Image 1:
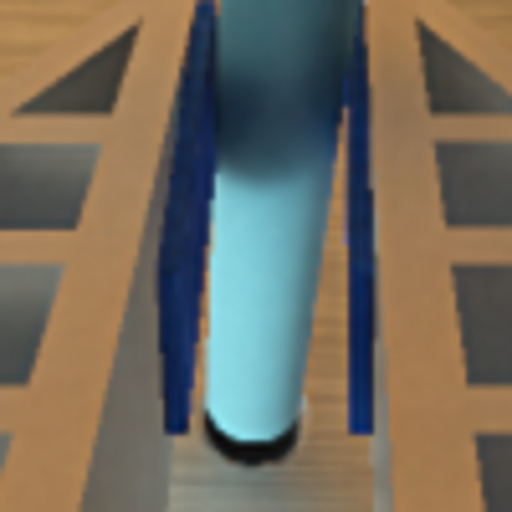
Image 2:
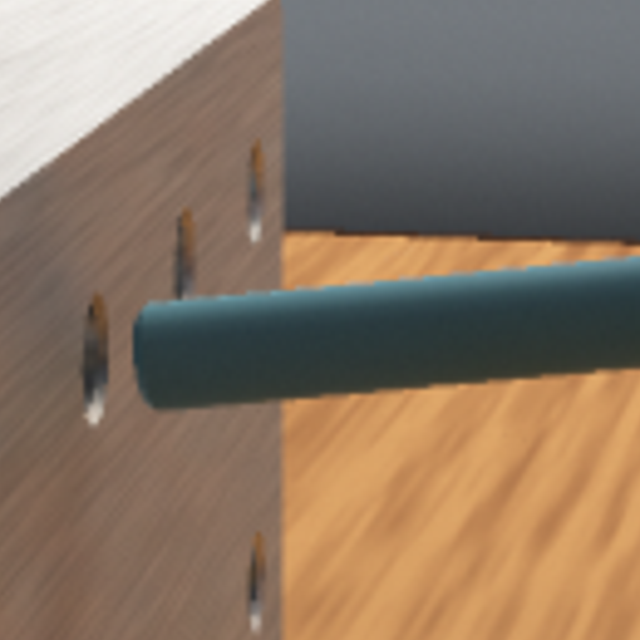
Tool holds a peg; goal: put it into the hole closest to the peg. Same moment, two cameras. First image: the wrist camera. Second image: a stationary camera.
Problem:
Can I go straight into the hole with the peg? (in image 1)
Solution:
Not yet. Swing the peg's rear end 7.1 degrees away from the camera, pivoting on its tip. Then guide it straight in.
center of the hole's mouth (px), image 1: (253, 418)
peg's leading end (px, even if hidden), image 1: (253, 400)
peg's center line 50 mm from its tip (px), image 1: (288, 13)
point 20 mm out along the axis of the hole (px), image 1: (265, 268)
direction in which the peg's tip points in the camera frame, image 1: [-0.04, 0.52, 0.85]
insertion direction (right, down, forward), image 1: [-0.05, 0.62, 0.78]
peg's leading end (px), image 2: (142, 358)
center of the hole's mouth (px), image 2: (95, 359)
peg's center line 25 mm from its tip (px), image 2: (555, 320)
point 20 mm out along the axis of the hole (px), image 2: (425, 369)
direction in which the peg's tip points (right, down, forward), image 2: [-0.97, 0.09, 0.20]
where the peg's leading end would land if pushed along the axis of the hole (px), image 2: (96, 357)
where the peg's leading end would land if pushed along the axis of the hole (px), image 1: (252, 419)
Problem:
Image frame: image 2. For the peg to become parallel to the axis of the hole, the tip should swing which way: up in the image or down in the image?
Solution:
up
